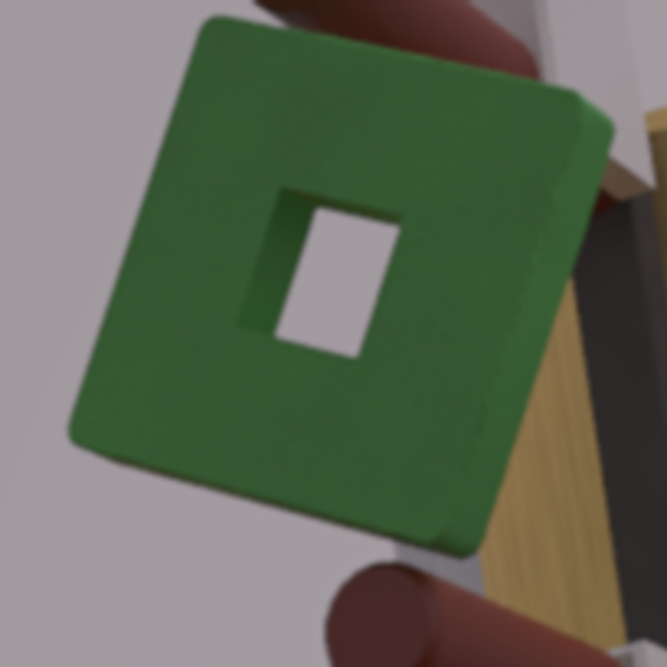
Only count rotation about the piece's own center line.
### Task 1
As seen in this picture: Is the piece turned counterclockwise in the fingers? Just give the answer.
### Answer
No
